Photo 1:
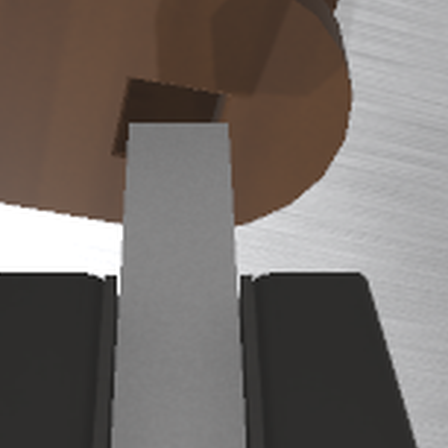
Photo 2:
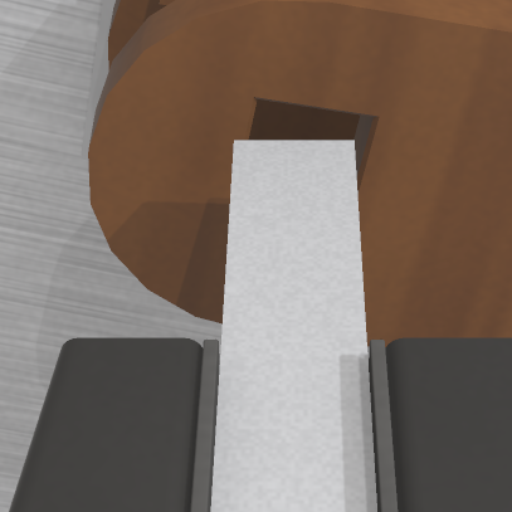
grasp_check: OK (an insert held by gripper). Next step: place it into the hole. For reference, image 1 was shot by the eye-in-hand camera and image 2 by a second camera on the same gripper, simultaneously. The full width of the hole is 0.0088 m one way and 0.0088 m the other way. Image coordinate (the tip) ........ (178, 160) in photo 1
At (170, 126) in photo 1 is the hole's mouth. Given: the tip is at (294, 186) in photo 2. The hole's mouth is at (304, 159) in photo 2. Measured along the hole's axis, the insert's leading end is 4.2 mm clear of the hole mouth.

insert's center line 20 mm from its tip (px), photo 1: (178, 325)
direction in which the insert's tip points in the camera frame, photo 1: [0.00, -0.56, 0.83]
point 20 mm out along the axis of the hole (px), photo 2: (315, 337)
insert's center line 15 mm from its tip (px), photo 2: (294, 331)
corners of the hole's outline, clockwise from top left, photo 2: (257, 101), (373, 119), (348, 213), (236, 197)
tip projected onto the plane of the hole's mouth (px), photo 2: (292, 154)
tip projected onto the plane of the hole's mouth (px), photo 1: (180, 130)
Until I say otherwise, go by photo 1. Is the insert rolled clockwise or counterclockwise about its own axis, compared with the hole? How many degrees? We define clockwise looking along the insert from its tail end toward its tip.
counterclockwise, 11°
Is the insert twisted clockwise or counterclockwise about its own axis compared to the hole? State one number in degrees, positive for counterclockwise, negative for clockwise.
11
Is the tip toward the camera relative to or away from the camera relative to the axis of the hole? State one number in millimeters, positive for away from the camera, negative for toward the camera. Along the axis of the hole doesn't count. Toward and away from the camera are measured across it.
0
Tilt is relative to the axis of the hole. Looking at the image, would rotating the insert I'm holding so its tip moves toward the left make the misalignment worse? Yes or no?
Yes
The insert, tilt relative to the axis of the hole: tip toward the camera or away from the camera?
away
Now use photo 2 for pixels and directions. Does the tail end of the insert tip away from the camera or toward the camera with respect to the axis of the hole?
away
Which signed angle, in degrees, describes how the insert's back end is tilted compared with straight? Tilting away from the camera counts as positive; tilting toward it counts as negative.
+2°
